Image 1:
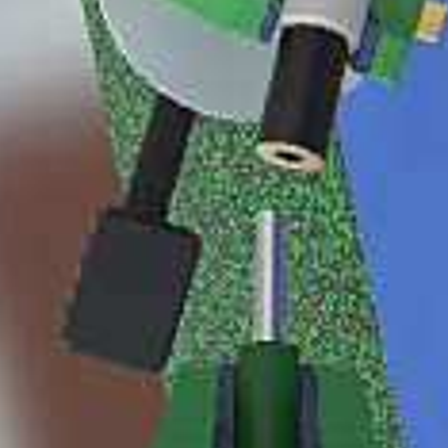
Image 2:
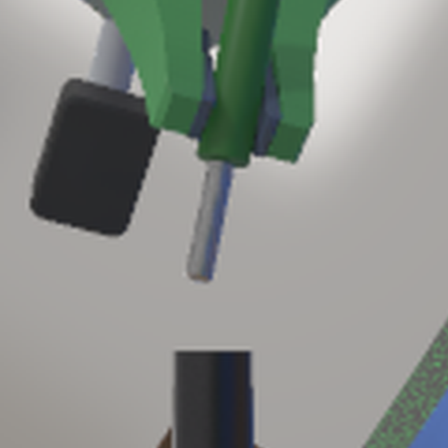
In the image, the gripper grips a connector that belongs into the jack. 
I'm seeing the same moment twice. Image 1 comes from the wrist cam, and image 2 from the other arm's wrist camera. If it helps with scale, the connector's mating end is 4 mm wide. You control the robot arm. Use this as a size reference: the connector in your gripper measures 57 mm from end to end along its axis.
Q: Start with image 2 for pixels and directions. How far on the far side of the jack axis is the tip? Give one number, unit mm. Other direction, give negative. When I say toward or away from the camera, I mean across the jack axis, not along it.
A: 6

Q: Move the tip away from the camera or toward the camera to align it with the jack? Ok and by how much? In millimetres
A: 6 mm toward

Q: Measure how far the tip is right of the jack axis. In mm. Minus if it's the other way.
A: -2

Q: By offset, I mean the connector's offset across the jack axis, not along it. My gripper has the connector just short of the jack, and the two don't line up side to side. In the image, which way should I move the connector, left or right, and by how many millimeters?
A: Right, 2 mm

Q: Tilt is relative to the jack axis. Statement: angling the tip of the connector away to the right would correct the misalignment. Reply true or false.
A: true

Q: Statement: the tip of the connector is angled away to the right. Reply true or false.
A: false

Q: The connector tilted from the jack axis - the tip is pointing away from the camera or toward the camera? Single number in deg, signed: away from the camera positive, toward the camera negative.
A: -3
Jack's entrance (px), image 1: [289, 156]
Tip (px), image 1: [271, 209]
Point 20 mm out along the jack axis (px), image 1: [258, 293]
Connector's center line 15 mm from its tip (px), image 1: [268, 323]
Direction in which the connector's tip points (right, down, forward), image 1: [0.02, -0.87, 0.49]
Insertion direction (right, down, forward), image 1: [0.22, -0.85, 0.48]
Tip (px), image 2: [198, 280]
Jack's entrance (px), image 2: [212, 351]
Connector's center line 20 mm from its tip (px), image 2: [224, 147]
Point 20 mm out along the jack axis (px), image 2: [212, 204]
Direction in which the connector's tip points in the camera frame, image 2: [-0.20, 0.93, -0.32]
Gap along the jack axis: 10 mm
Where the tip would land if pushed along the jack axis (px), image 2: [197, 351]
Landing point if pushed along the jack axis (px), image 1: [286, 141]
